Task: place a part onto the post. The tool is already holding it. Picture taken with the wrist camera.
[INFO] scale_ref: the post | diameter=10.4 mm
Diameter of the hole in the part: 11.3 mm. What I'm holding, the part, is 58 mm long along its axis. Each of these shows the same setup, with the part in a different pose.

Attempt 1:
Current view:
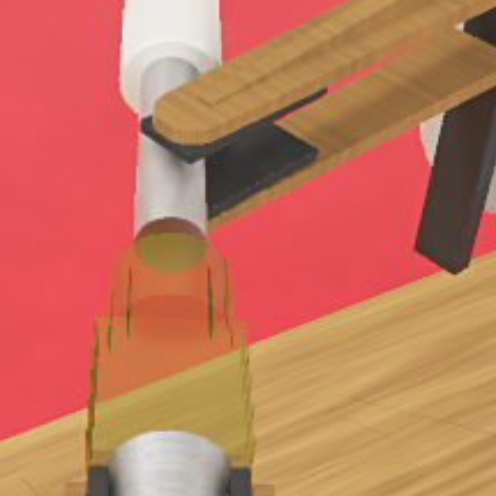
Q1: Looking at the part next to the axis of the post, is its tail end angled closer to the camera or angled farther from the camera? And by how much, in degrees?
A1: 0°
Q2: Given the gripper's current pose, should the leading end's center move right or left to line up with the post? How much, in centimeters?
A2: 0.00 cm
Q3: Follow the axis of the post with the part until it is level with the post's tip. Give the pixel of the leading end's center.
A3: (170,245)

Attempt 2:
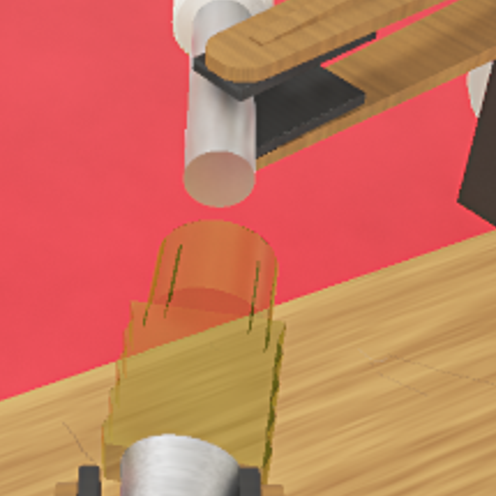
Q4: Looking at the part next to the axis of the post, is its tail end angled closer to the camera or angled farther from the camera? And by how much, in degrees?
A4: farther, 4°
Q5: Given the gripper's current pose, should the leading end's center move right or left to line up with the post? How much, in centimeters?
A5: left, 0.01 cm
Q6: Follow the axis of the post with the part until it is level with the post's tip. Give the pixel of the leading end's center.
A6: (219,180)

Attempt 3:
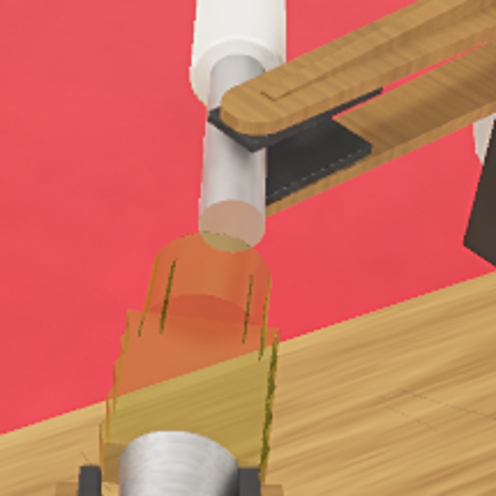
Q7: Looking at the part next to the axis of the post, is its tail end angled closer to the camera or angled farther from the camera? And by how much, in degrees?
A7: 0°
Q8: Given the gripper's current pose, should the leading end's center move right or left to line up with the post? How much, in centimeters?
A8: right, 0.26 cm
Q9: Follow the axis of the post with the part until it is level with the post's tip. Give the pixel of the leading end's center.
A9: (217,178)
